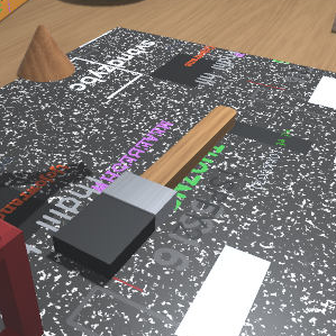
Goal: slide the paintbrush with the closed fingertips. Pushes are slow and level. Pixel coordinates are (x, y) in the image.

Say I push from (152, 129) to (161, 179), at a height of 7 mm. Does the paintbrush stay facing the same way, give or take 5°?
No
